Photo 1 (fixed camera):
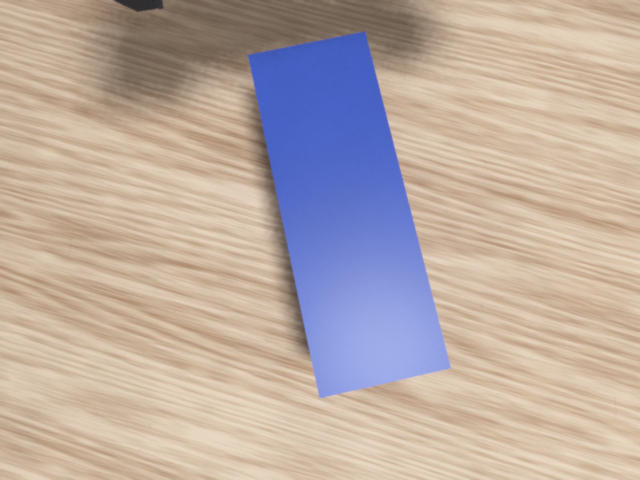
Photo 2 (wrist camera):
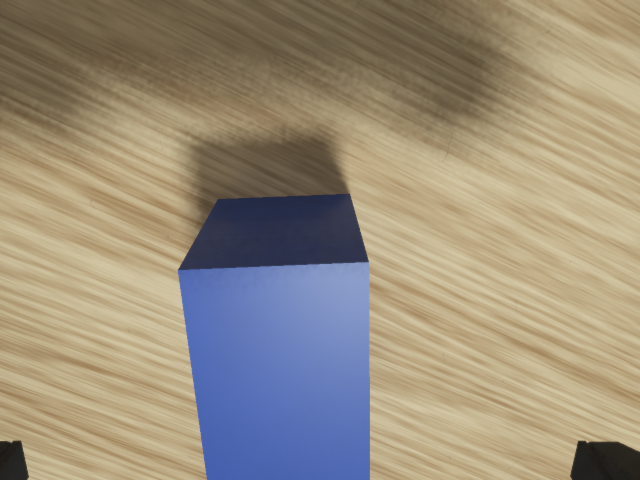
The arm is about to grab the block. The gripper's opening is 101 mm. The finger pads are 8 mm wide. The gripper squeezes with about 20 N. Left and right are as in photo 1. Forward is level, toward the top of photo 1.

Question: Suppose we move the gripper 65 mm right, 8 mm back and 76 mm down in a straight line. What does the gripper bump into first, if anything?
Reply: The block
